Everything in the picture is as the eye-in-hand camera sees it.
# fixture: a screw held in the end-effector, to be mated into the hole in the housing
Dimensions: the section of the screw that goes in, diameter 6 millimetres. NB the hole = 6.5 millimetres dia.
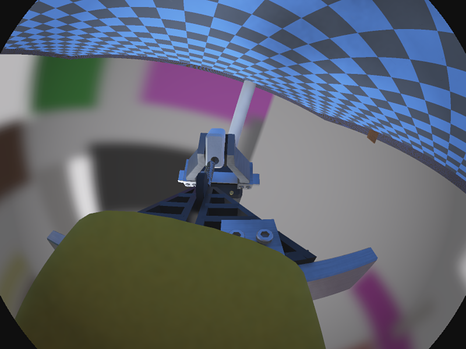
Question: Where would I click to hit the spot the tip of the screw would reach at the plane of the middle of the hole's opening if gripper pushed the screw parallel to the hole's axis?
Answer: (212, 160)
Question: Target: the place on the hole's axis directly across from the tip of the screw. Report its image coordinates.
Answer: (213, 164)
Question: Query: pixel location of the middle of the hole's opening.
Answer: (214, 160)
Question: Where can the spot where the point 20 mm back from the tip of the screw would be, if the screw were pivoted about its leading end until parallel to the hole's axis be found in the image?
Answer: (207, 177)
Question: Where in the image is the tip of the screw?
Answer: (211, 164)
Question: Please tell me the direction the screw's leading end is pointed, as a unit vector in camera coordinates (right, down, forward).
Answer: [-0.01, -0.44, 0.90]
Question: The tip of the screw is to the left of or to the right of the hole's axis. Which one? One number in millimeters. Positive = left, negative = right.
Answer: 1.8
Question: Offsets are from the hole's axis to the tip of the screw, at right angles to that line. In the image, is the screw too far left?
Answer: Yes
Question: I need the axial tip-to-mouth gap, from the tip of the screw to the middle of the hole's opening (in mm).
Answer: 8.5
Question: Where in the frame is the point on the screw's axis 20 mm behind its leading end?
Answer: (207, 177)
